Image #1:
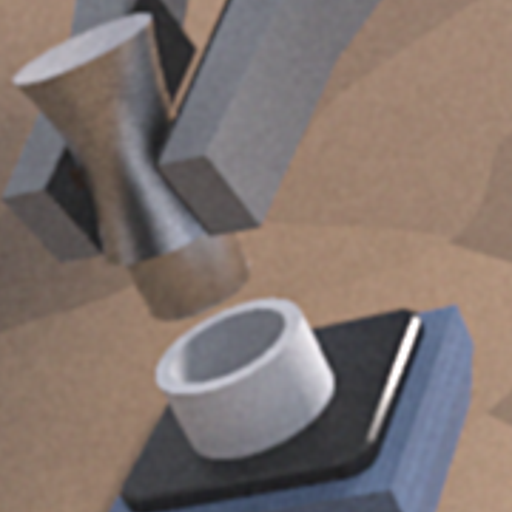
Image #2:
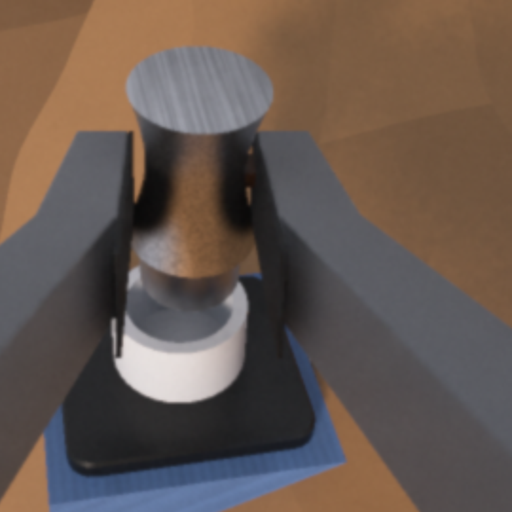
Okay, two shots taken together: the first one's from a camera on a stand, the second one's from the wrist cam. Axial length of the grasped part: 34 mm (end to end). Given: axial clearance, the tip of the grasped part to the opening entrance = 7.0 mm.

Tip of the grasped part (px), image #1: (201, 293)
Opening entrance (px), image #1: (227, 345)
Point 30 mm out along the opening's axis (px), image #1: (120, 140)
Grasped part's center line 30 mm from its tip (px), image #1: (95, 76)
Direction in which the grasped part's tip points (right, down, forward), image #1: [0.39, 0.81, 0.45]
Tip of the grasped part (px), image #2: (189, 275)
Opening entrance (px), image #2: (179, 302)
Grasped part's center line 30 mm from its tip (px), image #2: (198, 110)
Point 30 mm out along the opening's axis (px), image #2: (180, 138)
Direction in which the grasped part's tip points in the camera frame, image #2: [-0.03, 0.76, 0.65]
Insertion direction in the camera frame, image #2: [0.00, 0.81, 0.59]
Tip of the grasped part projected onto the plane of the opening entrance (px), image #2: (188, 310)
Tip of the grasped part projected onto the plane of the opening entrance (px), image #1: (225, 338)

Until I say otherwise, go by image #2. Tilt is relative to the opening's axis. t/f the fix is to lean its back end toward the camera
false

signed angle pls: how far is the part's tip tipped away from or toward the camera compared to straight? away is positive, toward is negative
+4°

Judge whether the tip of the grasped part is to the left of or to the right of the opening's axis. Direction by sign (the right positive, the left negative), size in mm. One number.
+1.4

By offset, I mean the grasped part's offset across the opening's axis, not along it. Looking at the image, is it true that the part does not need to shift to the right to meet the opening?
Yes

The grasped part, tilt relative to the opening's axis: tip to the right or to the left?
Left

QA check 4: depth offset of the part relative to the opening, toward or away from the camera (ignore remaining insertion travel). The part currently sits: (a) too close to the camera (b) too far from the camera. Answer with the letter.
a

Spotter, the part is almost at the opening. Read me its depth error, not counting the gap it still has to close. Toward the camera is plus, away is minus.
+1.7 mm
